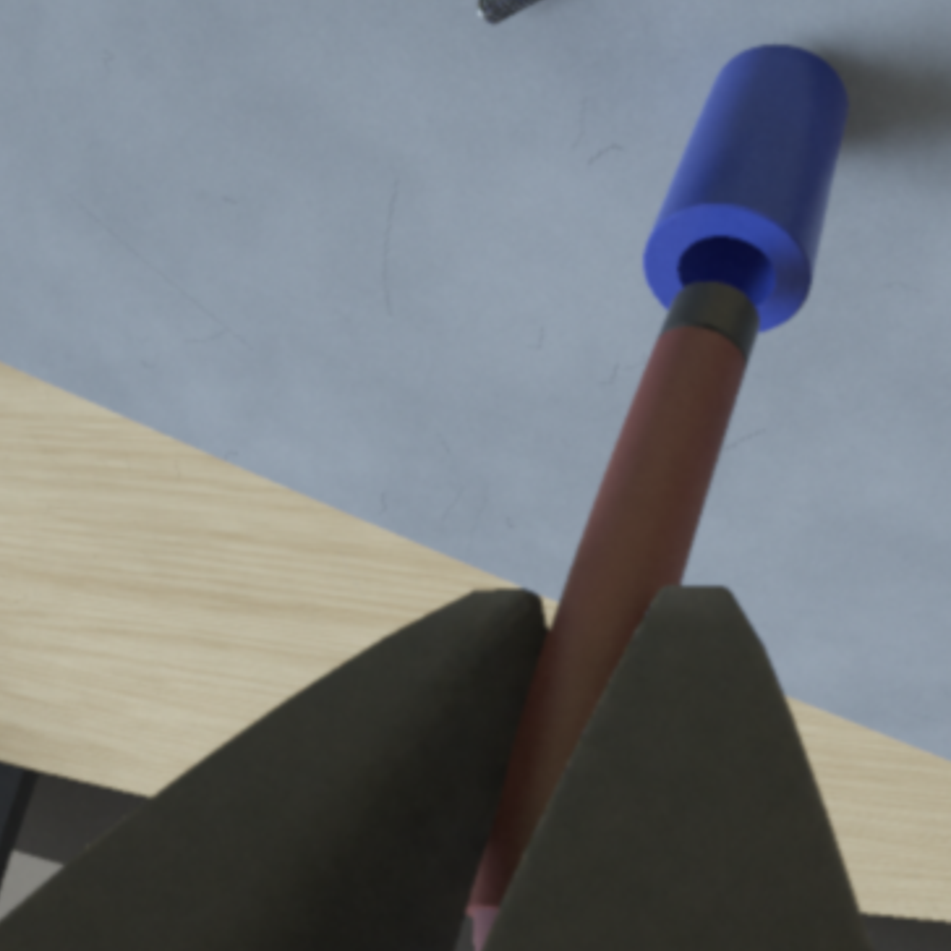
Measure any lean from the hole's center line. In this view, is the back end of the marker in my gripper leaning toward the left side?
Yes
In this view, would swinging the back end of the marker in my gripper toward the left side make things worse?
Yes
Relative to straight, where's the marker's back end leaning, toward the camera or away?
It's leaning away from the camera.
